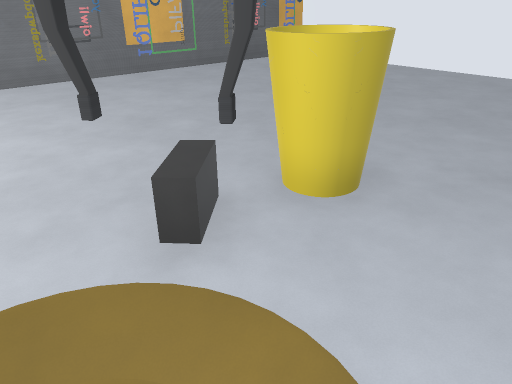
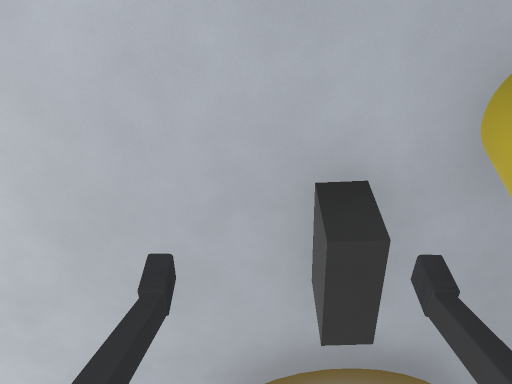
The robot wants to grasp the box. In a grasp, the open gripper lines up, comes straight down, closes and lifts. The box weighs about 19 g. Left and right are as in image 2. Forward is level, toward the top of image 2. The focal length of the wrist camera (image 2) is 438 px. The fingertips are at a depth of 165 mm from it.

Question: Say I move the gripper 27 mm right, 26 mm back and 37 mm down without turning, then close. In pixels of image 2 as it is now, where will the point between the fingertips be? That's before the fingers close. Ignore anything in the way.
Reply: (341, 251)

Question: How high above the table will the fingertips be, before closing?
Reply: 21 mm

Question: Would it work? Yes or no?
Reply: Yes
